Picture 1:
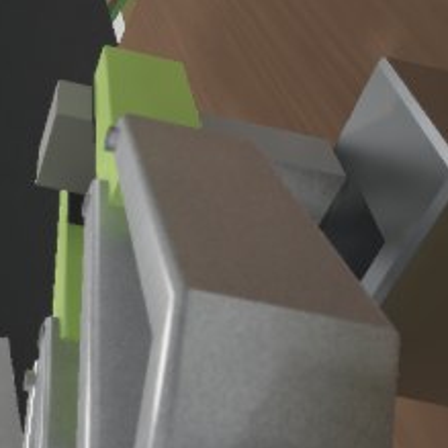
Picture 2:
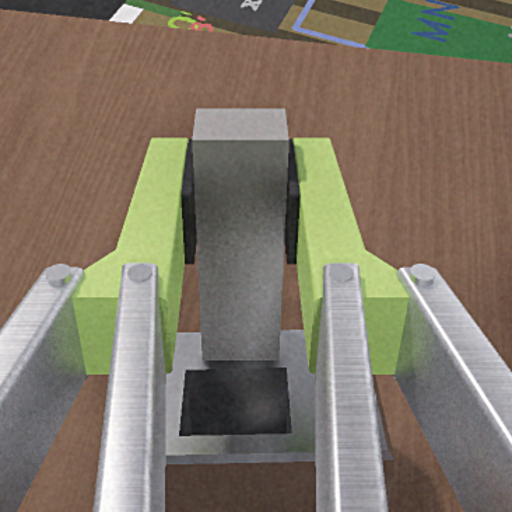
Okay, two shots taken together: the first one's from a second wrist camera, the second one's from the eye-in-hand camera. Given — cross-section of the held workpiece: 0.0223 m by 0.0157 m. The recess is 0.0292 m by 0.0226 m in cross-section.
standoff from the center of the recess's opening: 1 mm
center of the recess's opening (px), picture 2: (235, 399)
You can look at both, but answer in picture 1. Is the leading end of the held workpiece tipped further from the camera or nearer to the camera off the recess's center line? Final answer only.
further
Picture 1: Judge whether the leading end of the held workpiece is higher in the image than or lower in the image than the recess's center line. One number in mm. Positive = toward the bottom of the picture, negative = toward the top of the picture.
-14
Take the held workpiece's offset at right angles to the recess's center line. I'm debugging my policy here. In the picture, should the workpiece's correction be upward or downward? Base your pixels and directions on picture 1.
Downward
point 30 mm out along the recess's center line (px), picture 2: (231, 316)
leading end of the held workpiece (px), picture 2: (240, 340)
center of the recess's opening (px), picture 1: (342, 253)
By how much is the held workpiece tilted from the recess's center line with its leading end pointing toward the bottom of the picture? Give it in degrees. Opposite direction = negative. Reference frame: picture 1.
0
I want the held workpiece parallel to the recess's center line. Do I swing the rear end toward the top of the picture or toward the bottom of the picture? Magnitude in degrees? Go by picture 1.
0°
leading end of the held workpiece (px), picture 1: (318, 190)
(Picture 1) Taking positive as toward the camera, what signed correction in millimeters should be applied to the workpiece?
+17 mm
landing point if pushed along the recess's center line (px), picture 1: (321, 191)
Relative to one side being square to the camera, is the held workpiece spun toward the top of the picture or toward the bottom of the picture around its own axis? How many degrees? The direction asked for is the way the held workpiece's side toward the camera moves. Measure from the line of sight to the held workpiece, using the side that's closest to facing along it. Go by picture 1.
34° down
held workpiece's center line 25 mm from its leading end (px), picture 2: (240, 277)
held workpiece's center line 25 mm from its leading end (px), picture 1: (228, 171)
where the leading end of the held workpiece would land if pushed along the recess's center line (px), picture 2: (240, 342)
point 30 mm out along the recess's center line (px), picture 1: (219, 227)
